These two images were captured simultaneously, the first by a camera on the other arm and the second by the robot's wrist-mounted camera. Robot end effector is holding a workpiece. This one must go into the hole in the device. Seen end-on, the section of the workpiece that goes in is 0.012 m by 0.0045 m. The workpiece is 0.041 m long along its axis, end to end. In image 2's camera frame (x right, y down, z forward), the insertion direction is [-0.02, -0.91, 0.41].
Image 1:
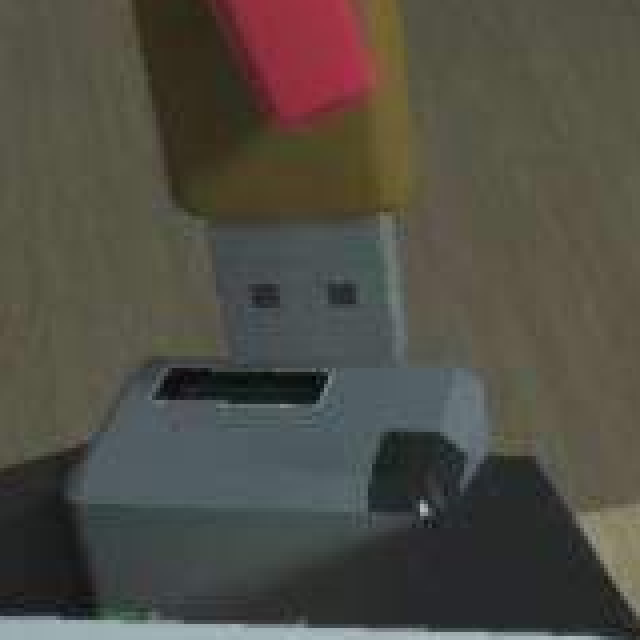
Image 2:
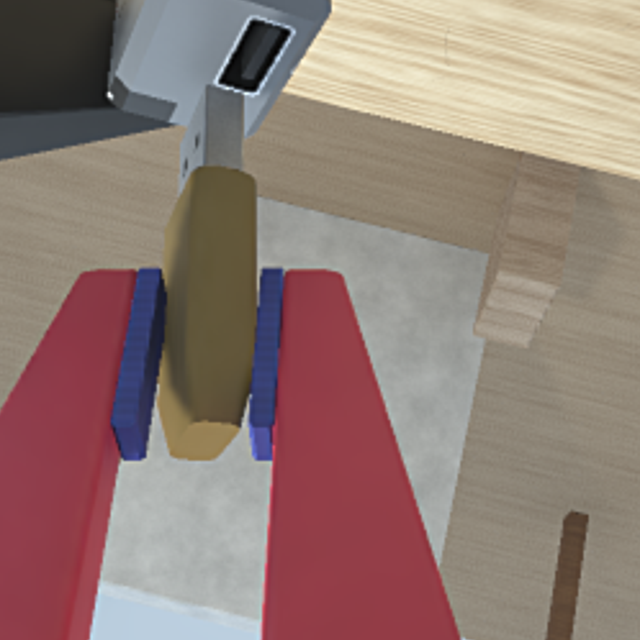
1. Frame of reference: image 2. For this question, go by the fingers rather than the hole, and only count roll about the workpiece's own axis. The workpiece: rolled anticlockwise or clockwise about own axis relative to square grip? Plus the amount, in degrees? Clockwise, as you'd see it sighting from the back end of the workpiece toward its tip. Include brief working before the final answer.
Across its tip, its midline runs from [192, 114] to [229, 122]
Square in the fingers, that would run from [192, 119] to [230, 117]
So it's rolled about 23° clockwise
Final answer: clockwise, 23 degrees

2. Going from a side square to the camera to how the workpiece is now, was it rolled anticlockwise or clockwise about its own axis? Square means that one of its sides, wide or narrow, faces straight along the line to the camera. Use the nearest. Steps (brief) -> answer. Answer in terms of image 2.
Across its tip, its midline runs from [192, 114] to [229, 122]
Square to the camera, that would run from [191, 117] to [230, 119]
So it's rolled about 15° clockwise
Final answer: clockwise

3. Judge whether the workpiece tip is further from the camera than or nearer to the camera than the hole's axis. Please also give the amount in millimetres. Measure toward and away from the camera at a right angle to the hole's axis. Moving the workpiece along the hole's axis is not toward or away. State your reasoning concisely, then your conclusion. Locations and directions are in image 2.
Image 2: tip at [211, 118], hole at [253, 57]
Image 1: tip at [320, 353], hole at [242, 387]
Let g be the gap along the axis, d the offset away from image 2's camera, and s the offset to the right in image 2
s ≈ -4.6 mm
In image 2 it looks 7.2 mm out along the axis: 0.77 g + 0.64 d + 0.01 s = 7.2
In image 1 it looks 5.8 mm across the axis (right is positive): 1.0 d + 0.01 s = 5.8
Solving: g = 4.6 mm, d = 5.8 mm
Final answer: further, 5.8 mm

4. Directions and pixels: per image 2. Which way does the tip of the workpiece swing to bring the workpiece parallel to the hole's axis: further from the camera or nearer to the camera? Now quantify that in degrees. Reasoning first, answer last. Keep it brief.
Tip at [211, 118]
30 mm back along its center line: [206, 347]
If it were straight, that would be at [199, 349]
The difference has a component of 2.5 px nearer to the camera
At about 3.91 px/mm, that's 2.5 / 3.91 = 0.6 mm
Its back end leans asin(0.6 / 30) = 1° that way, so its tip points further from the camera
Final answer: nearer, 1 degree

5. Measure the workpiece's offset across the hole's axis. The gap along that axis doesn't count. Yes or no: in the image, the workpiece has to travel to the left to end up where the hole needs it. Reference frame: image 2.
No

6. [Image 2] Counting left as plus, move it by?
-4.6 mm

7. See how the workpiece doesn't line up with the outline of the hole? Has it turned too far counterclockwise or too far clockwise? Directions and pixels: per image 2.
counterclockwise
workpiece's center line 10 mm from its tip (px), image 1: [300, 223]
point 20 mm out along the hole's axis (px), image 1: [200, 131]
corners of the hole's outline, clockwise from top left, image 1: [169, 368], [330, 373], [317, 406], [150, 401]
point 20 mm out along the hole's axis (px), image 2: [248, 205]
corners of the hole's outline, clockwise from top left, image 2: [251, 16], [293, 29], [255, 94], [215, 83]
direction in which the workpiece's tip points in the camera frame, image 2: [-0.04, -0.90, 0.43]
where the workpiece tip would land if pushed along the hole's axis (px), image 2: [212, 87]
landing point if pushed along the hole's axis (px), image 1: [327, 407]

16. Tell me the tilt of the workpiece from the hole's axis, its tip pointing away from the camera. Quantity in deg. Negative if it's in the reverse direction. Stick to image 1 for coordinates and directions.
-1
